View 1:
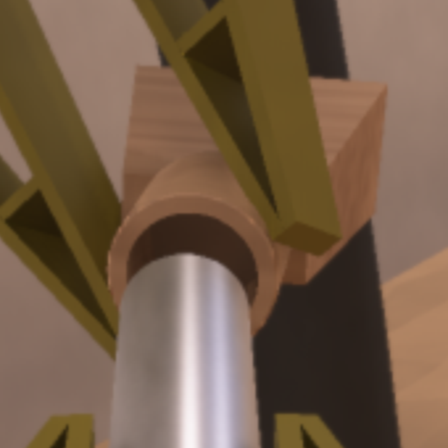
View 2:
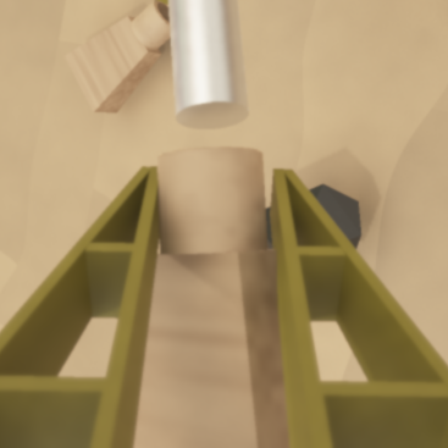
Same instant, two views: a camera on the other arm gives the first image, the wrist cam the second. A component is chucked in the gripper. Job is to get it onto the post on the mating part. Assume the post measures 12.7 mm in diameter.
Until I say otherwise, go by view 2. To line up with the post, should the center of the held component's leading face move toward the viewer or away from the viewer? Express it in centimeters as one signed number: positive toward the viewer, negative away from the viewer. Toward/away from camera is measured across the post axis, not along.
0.0
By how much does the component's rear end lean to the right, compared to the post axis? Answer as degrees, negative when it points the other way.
-2
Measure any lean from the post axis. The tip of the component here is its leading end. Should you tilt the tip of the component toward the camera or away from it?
away
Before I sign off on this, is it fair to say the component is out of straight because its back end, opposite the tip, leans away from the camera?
Yes
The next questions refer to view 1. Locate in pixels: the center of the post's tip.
(184, 312)
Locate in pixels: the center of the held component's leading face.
(191, 277)
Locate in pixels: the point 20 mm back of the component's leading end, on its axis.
(218, 220)
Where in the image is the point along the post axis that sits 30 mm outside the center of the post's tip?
(184, 193)
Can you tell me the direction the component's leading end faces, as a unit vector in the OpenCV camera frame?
[-0.16, 0.42, -0.89]
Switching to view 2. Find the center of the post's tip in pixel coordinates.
(212, 116)
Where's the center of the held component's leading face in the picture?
(210, 154)
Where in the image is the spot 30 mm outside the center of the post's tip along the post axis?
(226, 291)
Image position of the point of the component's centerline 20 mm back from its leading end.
(215, 273)
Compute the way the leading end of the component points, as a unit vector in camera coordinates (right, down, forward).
[-0.04, -0.99, 0.13]
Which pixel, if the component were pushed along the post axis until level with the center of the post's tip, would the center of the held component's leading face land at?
(207, 116)
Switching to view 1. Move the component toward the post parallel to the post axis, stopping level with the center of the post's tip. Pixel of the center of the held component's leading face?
(192, 308)
